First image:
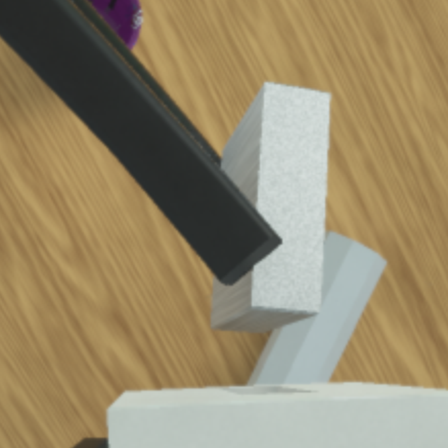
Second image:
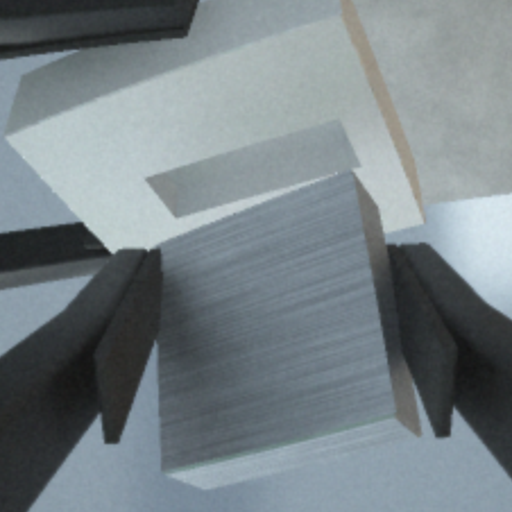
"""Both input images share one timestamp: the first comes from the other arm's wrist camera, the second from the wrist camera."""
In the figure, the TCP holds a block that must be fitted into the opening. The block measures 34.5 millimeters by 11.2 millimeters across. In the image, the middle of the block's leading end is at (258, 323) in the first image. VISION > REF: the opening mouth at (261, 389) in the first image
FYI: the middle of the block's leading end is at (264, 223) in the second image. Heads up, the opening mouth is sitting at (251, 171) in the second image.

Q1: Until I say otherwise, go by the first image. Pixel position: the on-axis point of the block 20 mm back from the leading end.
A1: (264, 215)
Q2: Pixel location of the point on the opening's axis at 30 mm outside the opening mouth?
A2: (256, 221)
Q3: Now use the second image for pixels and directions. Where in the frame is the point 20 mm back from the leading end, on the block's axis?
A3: (276, 335)
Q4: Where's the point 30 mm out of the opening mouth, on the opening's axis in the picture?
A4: (251, 322)
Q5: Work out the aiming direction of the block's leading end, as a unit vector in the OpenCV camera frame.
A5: [-0.10, -0.87, 0.48]
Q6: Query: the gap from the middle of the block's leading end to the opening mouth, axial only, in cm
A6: 1.19 cm
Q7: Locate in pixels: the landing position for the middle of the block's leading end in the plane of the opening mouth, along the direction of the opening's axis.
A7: (264, 168)
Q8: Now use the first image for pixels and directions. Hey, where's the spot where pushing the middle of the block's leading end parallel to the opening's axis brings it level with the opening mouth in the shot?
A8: (260, 389)
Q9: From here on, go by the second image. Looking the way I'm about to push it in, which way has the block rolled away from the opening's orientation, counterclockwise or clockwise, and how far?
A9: Counterclockwise, 5°.
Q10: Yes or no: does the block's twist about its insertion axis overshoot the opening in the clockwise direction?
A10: No
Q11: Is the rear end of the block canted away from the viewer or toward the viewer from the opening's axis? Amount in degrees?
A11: away, 4 degrees
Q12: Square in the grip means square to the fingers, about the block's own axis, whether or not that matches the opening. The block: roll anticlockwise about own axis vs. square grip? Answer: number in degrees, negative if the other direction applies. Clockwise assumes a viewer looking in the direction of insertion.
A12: 27
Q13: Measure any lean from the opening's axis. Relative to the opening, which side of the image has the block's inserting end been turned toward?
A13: Left
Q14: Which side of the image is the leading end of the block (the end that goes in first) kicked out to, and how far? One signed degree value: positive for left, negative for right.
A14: 5°
